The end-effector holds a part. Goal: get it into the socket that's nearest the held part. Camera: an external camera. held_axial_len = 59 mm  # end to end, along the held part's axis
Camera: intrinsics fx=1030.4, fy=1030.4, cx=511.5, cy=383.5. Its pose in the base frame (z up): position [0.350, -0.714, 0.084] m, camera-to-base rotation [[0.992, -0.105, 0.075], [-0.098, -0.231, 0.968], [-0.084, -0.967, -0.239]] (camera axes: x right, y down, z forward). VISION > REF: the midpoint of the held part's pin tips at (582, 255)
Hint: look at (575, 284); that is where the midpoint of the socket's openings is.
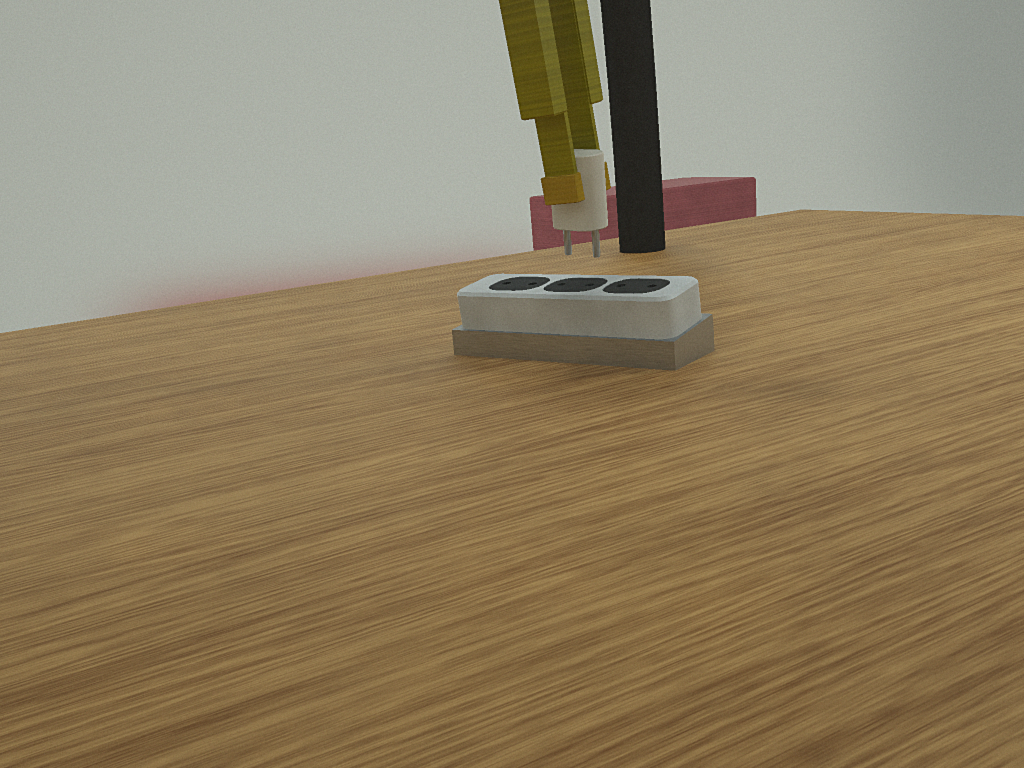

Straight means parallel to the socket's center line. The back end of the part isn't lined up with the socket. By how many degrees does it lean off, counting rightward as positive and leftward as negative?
+3°
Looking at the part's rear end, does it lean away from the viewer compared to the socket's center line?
no
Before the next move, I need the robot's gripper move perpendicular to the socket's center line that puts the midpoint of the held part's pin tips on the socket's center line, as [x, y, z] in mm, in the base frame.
[-7.4, -8.1, -1.3]
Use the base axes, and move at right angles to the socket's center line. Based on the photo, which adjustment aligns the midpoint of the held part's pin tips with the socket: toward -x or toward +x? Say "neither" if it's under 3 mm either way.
-x
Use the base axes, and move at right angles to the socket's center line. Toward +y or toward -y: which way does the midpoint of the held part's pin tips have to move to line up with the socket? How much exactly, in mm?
-y, 8.1 mm
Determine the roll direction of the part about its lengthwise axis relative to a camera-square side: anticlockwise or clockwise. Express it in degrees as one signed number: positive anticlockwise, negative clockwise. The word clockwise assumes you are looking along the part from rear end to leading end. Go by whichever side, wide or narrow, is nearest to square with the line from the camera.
-32
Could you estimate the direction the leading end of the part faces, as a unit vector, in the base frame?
[0.02, 0.14, -0.99]
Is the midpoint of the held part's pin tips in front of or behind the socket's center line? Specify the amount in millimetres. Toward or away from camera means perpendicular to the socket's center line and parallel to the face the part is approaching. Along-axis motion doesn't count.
Hard to tell from this view: probably between 5.0 mm behind and 15.0 mm behind. A closer look or another angle would help.
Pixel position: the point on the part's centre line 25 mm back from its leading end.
(579, 212)
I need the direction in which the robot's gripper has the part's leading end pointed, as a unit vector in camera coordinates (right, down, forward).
[0.09, 0.92, 0.37]
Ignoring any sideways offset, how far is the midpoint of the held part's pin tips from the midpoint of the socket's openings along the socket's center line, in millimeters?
14.1 mm
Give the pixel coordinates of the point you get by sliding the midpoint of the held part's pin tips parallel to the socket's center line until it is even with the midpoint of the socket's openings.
(585, 279)
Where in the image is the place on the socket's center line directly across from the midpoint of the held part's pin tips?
(572, 260)
